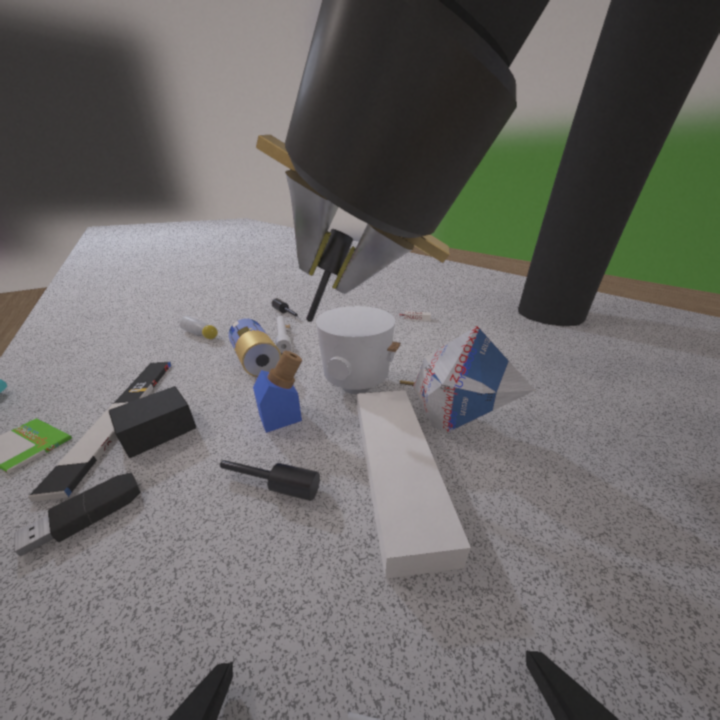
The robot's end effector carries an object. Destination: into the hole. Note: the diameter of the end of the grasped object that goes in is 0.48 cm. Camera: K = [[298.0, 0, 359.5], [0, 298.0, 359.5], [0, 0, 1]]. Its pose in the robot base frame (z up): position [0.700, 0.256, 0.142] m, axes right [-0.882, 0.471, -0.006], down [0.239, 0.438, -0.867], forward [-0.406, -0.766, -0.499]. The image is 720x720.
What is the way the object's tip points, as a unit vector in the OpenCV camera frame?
[-0.39, 0.89, 0.22]

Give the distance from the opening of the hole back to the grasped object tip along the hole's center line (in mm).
24.5 mm

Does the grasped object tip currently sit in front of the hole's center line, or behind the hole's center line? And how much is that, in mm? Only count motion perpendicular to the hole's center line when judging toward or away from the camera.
Hard to tell from this view: somewhere between 7.0 mm in front and 3.0 mm behind. I'd look again from closer, or from another side.

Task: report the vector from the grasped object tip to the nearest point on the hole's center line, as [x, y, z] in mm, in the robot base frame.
[-0.6, 1.4, -0.4]

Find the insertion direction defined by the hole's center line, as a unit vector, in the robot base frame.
[0.56, 0.00, -0.83]

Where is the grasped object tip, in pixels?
[308, 321]

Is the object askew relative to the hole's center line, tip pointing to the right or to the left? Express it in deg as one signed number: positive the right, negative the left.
6

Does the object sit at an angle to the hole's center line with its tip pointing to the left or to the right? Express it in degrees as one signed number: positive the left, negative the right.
-6

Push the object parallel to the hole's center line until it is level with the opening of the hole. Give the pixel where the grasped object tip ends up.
[291, 354]

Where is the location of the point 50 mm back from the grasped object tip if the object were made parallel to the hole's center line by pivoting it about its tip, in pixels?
[345, 250]

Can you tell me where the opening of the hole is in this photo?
[293, 355]

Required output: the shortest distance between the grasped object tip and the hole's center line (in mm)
1.6 mm
